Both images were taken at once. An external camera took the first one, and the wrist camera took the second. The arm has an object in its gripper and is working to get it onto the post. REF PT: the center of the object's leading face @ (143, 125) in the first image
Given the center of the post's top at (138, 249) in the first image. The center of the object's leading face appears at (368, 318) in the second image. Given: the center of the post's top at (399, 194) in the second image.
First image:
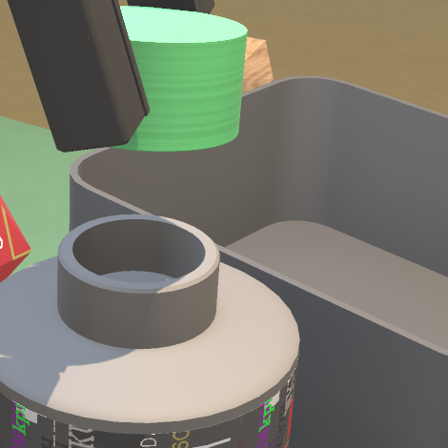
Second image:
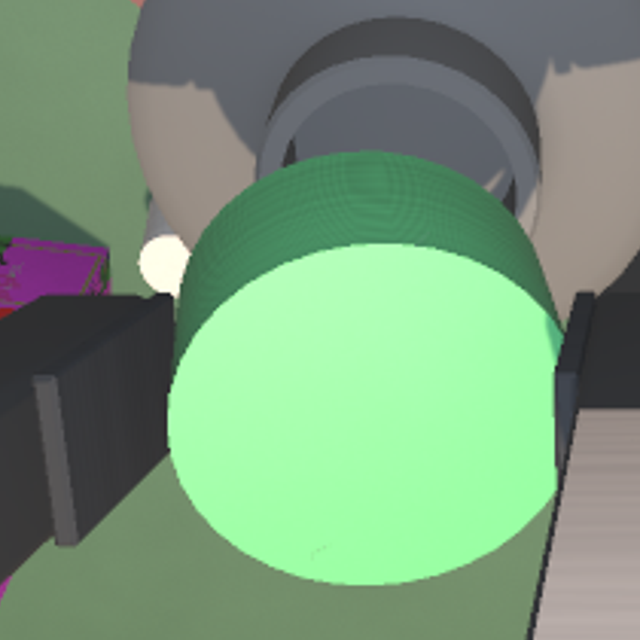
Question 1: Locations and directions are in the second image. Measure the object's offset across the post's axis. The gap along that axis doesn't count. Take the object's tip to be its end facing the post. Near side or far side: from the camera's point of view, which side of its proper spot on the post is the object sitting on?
Far side
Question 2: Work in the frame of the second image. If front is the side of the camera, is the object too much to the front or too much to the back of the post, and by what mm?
Too much to the back, 1 mm.
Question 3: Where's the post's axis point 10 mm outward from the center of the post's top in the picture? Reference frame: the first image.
(140, 212)
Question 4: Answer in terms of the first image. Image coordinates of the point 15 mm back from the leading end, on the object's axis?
(147, 61)
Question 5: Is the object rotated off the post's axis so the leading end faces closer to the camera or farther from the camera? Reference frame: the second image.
Farther
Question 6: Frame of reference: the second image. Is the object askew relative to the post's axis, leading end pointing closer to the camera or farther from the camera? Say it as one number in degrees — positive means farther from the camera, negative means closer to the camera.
3
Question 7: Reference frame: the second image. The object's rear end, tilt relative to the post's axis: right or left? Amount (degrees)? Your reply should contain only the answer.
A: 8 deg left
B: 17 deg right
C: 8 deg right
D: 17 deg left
C
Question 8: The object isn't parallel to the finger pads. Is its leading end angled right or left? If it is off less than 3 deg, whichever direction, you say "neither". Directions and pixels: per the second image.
Left
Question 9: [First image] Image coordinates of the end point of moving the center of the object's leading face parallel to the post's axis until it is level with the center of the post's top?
(138, 252)
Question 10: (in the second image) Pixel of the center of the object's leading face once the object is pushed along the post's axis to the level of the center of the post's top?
(389, 197)
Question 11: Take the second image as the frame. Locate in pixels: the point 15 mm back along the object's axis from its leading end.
(376, 384)
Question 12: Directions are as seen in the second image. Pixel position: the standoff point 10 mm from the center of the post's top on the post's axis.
(394, 227)
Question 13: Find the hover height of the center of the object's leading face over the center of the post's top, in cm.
3.3
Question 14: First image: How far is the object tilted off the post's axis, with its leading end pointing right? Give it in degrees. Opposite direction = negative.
-1
